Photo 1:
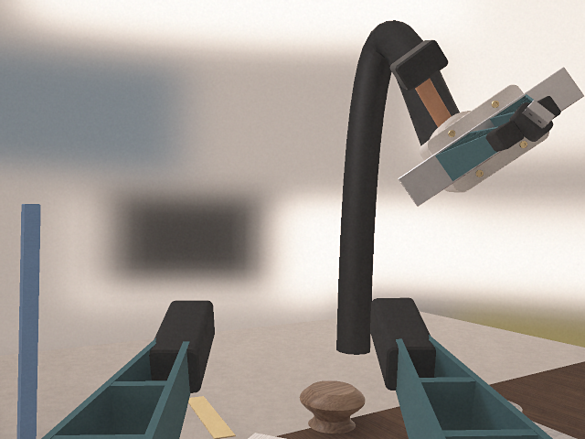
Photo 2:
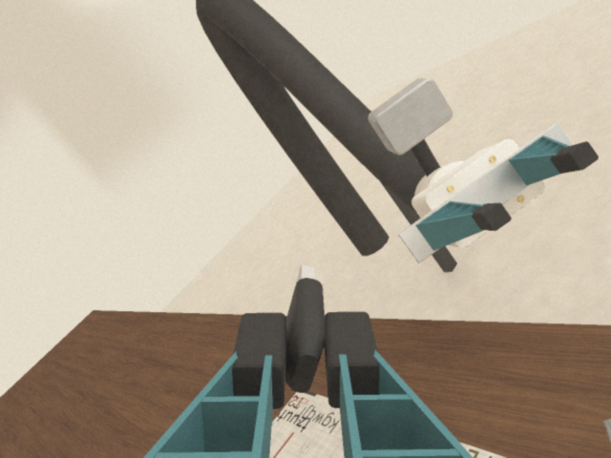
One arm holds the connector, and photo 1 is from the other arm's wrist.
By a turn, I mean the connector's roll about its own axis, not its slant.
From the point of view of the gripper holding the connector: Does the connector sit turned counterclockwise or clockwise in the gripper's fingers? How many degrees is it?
clockwise, 14 degrees

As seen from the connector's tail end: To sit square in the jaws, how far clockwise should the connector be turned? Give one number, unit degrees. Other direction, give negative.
-14

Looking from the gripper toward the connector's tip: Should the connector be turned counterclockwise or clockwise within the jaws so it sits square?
counterclockwise
